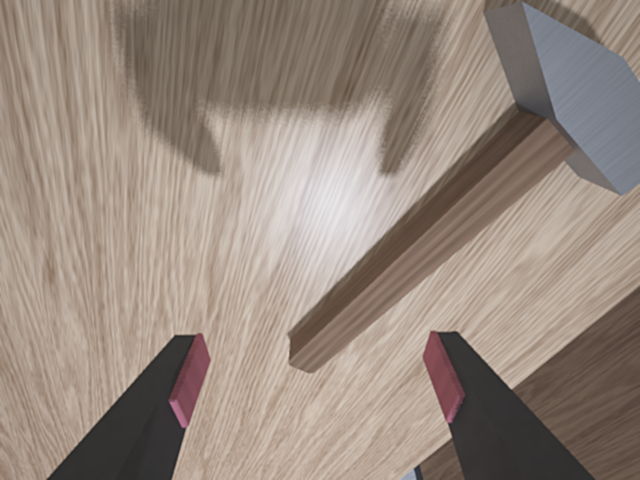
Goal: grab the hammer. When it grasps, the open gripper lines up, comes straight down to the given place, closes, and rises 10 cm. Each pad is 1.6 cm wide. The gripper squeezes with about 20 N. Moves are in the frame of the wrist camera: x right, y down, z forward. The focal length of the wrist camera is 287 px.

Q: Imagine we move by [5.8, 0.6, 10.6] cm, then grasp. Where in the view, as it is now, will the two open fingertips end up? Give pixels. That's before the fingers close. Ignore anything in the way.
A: [340, 302] and [451, 300]

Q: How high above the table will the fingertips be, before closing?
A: 0.6 cm

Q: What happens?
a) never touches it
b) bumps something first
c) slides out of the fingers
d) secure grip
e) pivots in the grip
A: b

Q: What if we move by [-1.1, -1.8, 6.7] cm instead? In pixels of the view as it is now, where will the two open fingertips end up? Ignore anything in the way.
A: [231, 276] and [367, 275]

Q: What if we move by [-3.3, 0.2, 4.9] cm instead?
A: [182, 316] and [334, 314]

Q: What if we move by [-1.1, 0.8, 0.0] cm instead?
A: [178, 367] and [396, 364]

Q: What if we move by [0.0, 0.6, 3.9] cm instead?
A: [236, 329] and [398, 327]

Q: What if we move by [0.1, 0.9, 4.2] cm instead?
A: [240, 334] and [398, 332]

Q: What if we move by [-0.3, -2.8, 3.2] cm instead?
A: [226, 266] and [396, 265]

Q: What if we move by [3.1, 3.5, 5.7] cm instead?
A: [298, 370] and [442, 368]

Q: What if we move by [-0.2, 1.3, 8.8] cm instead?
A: [255, 318] and [376, 317]
